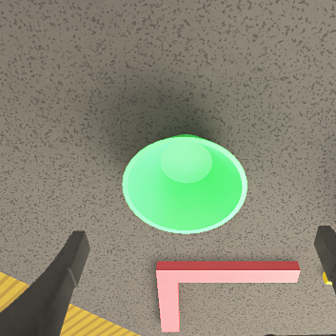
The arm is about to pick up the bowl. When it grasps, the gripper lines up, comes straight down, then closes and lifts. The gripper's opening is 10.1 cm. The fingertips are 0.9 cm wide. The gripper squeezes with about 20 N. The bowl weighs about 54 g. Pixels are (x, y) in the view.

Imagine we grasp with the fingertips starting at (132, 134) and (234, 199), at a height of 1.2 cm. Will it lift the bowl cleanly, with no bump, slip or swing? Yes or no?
Yes
